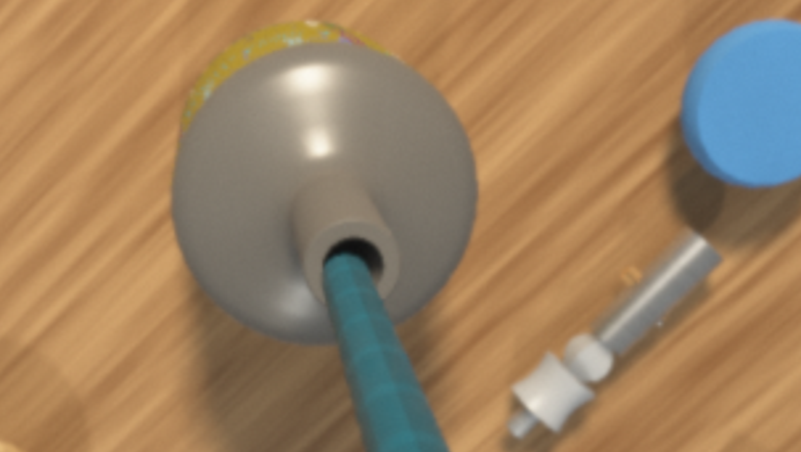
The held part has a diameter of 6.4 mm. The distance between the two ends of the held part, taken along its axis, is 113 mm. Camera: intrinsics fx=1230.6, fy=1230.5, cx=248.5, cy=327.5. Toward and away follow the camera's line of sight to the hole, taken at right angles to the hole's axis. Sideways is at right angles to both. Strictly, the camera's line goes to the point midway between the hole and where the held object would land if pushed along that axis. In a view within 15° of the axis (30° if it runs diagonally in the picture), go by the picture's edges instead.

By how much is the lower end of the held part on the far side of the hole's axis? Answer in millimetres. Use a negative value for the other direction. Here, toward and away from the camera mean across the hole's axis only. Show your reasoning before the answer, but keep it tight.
Leading end at [345, 279], hole at [353, 267]
Gap along the axis ≈ 9.0 mm
Pushed straight in, it lands at [338, 261]
Its miss has a component of 10.7 px towards the camera
Scale that way ≈ 7.04 px/mm
Offset = 10.7 / 7.04 = 1.5 mm
So: -1.5
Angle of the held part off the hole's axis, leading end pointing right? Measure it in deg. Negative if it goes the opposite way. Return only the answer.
0
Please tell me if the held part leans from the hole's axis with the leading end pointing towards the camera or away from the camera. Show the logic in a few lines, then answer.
If it were straight, the held part would be seen about 17° from end-on
It's seen about 13° from end-on
Its back end leans 17 - 13 = 4° towards the camera, so its leading end points away from the camera
So: away
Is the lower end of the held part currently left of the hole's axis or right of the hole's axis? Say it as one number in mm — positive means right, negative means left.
-1.6
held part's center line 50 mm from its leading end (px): [387, 398]
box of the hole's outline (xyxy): [322, 237, 383, 296]
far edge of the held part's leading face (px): [354, 301]
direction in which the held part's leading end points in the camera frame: [0.00, -0.25, 0.97]
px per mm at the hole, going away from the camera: 7.0
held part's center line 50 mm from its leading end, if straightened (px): [403, 428]
